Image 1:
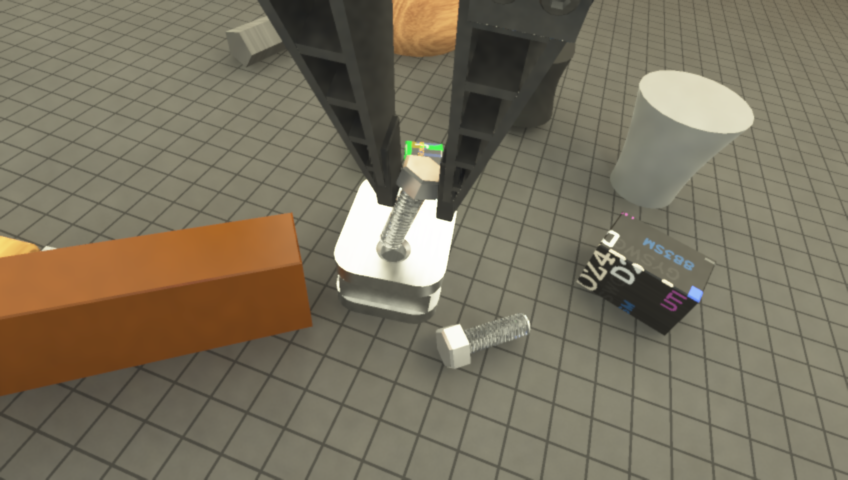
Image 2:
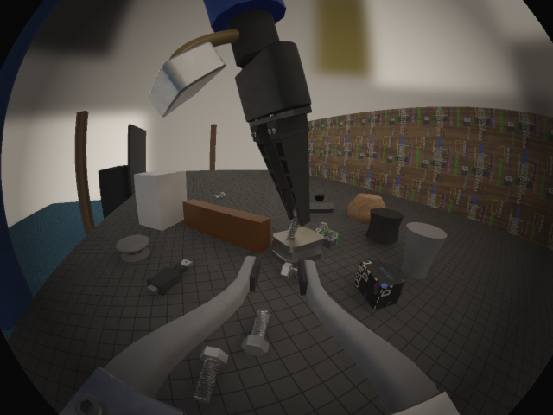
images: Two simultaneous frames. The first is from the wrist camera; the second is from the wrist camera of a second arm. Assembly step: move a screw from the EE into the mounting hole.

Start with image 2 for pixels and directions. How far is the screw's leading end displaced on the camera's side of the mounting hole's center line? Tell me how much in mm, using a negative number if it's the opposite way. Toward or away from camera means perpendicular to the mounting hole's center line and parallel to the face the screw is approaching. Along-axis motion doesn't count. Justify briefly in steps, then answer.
Image 2: bottom at (290, 235), mounting hole at (290, 238)
Image 1: bottom at (390, 240), mounting hole at (393, 248)
Let g be the gap along the axis, d the offset away from image 2's camera, and s the offset to the right in image 2
s ≈ -0.2 mm
In image 2 it looks 3.8 mm out along the axis: 0.91 g + 0.42 d = 3.8
In image 1 it looks -1.6 mm across the axis (right is positive): -0.67 d + 0.74 s = -1.6
Solving: g = 3.2 mm, d = 2.2 mm
So: -2.2
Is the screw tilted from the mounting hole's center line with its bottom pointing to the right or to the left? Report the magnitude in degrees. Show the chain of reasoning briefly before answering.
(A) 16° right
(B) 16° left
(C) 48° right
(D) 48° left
Bottom at (290, 235)
20 mm back along its center line: (296, 221)
If it were straight, that would be at (291, 219)
The difference has a component of 4.7 px to the right
At about 0.84 px/mm, that's 4.7 / 0.84 = 5.6 mm
Its top leans asin(5.6 / 20) = 16° that way, so its bottom points to the left
So: B
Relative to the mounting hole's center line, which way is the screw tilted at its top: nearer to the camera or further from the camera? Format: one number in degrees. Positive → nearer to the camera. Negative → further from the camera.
7
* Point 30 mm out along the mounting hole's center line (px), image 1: (397, 195)
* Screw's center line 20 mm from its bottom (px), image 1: (408, 204)
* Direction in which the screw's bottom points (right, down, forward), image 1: [-0.38, 0.67, 0.63]
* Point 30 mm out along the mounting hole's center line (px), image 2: (292, 215)
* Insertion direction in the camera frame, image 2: [-0.05, 0.97, 0.23]
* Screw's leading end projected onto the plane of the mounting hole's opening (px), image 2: (290, 237)
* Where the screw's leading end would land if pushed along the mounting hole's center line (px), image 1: (390, 245)
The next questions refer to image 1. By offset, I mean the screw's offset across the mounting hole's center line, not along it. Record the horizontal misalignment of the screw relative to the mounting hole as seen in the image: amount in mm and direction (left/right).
1.6 mm left
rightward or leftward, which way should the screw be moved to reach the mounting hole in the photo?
rightward
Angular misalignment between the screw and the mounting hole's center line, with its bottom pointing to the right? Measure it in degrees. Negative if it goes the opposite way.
-17
